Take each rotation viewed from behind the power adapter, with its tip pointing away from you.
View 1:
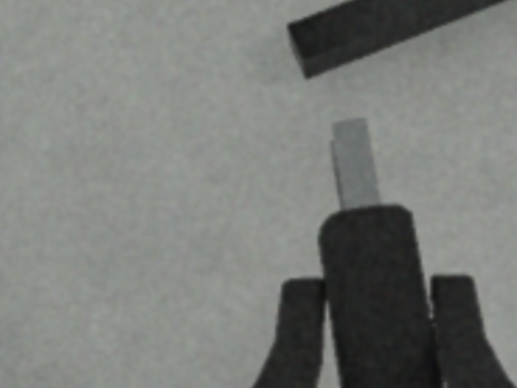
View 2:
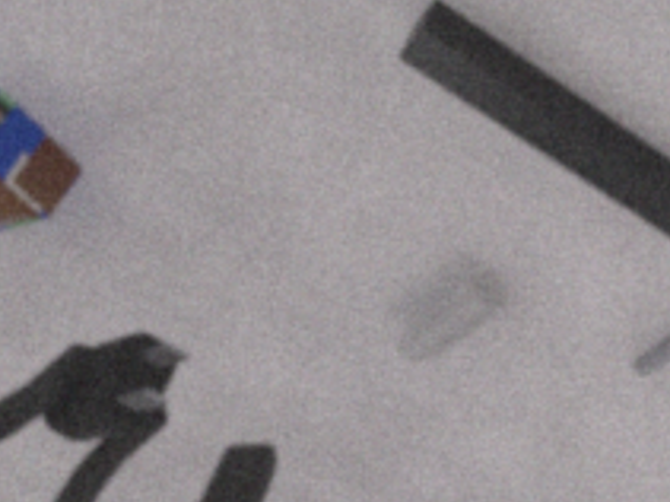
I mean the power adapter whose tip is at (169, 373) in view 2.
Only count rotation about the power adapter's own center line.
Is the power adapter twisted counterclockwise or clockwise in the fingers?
Clockwise
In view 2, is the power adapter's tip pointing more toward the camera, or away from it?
Toward
